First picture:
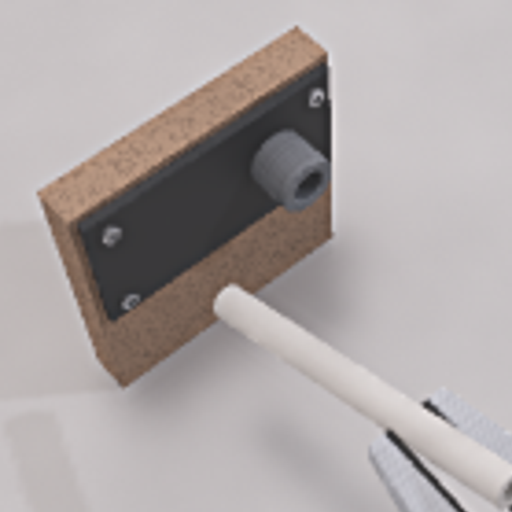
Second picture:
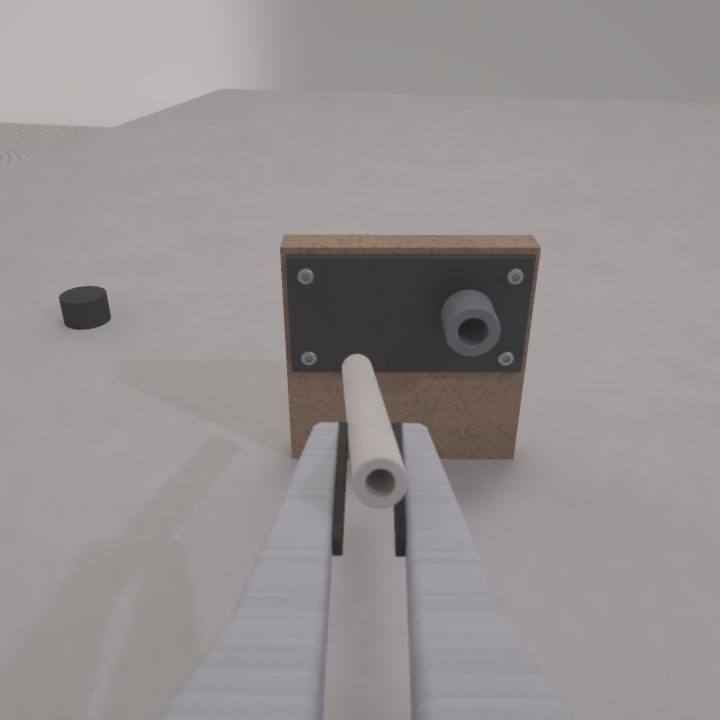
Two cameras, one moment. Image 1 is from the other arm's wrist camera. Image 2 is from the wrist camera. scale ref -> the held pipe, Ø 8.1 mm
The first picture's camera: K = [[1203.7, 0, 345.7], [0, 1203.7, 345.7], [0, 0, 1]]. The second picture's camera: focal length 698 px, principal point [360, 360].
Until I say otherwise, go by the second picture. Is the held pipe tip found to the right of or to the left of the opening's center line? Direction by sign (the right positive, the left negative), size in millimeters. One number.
-32
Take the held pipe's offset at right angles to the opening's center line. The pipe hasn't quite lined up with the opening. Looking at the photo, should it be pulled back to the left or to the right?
It should be pulled back to the right.
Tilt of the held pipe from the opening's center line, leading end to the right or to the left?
Left
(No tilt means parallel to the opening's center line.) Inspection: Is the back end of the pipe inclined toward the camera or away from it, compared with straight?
The back end is inclined 17° toward the camera.
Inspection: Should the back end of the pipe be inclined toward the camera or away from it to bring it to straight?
The back end should be inclined 17° away from the camera.
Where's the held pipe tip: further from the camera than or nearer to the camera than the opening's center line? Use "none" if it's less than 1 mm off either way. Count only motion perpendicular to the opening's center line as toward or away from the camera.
Further
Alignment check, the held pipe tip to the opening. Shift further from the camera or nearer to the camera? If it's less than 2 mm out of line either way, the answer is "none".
none
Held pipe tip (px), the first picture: [228, 302]
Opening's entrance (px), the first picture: [309, 187]
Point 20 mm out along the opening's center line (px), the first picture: [366, 239]
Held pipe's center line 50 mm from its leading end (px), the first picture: [379, 402]
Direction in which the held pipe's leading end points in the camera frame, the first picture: [-0.67, -0.43, 0.61]
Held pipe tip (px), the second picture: [356, 369]
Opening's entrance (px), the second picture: [473, 332]
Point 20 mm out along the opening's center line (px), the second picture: [484, 368]
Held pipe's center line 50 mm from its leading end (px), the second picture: [367, 418]
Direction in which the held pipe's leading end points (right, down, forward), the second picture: [-0.04, -0.18, 0.98]
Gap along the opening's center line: 8 mm
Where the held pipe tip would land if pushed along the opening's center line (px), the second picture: [357, 354]
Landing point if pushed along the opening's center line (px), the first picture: [205, 279]
